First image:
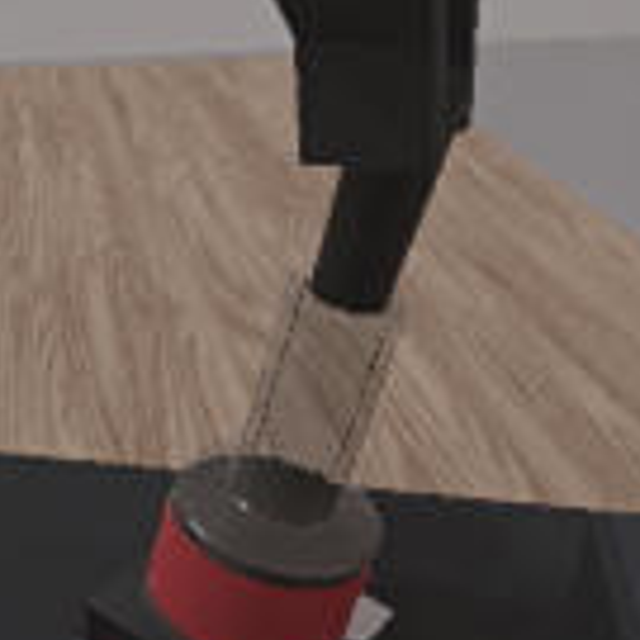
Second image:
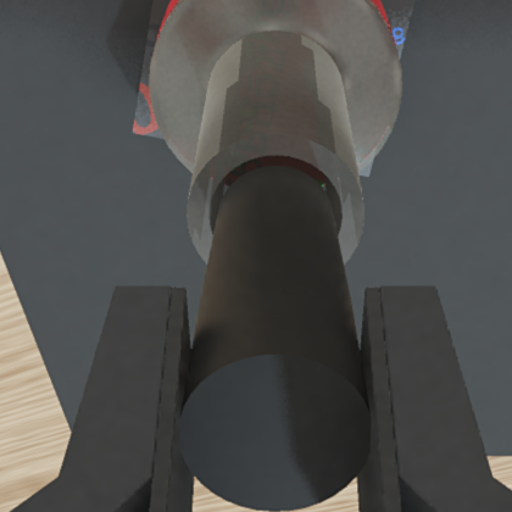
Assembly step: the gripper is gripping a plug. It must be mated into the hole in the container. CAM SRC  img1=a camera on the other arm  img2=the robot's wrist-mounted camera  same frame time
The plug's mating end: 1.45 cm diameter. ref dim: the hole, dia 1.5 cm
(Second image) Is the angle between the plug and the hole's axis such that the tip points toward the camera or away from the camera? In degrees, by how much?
0°
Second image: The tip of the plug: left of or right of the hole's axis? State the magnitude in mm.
0.0 mm
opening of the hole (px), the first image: x=349, y=295
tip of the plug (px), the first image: x=348, y=294
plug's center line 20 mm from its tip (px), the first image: x=385, y=182
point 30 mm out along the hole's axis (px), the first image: x=406, y=123
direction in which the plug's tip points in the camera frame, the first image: [-0.24, 0.82, 0.52]
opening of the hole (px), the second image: x=275, y=216
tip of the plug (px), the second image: x=275, y=218
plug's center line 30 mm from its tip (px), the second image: x=275, y=372
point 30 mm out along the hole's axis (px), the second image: x=275, y=370
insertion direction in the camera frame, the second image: [0.00, -0.42, 0.91]
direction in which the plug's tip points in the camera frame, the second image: [0.00, -0.42, 0.91]
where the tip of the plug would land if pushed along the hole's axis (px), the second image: x=275, y=217
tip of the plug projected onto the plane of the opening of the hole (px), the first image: x=348, y=295
